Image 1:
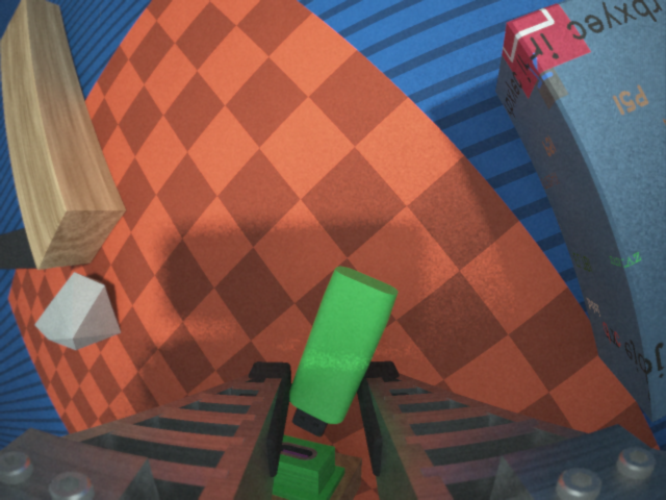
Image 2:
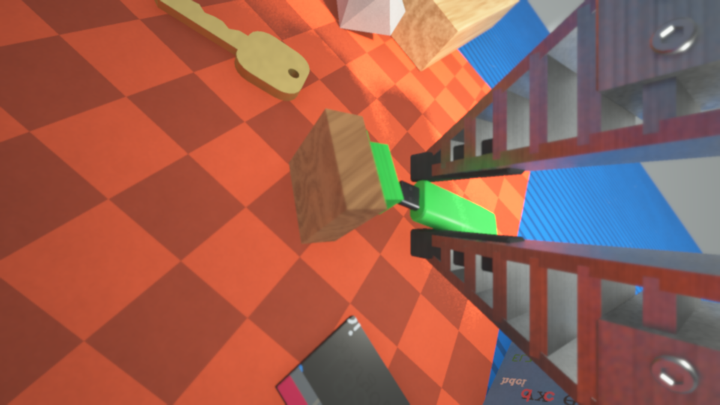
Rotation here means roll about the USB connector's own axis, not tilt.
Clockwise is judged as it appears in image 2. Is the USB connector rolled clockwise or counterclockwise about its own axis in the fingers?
counterclockwise
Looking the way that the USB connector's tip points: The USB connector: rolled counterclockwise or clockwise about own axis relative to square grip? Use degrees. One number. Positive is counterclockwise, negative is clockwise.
-22
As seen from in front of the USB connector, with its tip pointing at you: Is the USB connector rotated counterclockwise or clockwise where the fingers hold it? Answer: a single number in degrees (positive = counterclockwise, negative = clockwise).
+22
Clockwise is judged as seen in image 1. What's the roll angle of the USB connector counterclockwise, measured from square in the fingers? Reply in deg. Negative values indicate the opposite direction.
-22
